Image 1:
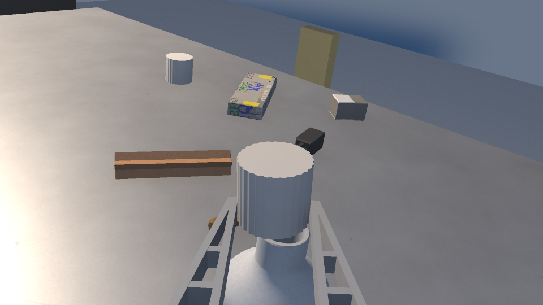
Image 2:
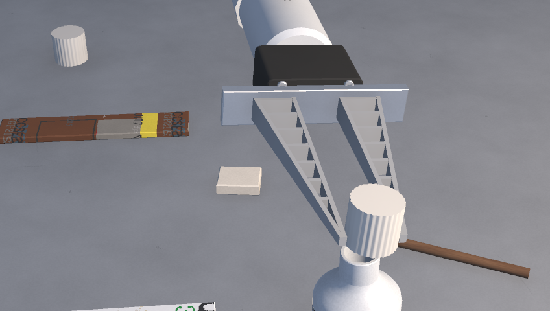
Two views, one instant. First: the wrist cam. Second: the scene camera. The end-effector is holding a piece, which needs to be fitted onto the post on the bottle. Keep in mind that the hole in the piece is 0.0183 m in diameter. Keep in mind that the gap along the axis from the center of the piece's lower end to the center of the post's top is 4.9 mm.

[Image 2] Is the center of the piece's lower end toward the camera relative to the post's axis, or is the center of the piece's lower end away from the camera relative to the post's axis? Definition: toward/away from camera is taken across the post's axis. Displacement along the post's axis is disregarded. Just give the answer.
Away

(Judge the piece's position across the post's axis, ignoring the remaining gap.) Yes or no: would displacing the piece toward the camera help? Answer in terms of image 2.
Yes

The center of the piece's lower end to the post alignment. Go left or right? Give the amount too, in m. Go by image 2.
Left, 0.0038 m

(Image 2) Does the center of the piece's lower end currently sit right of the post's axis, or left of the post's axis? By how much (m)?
Right, 0.0038 m

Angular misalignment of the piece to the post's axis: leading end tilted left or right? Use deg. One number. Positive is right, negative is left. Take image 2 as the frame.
-5

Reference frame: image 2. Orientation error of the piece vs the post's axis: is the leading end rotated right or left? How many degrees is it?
Left, 5 degrees

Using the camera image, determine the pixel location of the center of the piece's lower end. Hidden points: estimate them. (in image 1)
(273, 217)

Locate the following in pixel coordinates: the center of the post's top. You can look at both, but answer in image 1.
(284, 229)

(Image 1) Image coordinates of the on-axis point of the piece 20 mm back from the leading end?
(275, 159)

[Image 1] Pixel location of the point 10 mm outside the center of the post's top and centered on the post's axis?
(288, 203)

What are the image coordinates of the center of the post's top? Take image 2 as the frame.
(360, 252)

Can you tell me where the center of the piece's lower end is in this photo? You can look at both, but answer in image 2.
(370, 240)

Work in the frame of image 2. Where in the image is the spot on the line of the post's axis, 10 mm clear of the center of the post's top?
(361, 232)

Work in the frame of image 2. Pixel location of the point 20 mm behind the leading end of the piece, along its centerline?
(377, 200)

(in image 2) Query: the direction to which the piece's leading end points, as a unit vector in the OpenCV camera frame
[-0.08, 0.83, 0.54]

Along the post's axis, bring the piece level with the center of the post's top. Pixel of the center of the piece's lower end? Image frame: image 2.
(369, 250)

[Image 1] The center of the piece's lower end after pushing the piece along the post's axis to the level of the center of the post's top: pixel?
(271, 229)
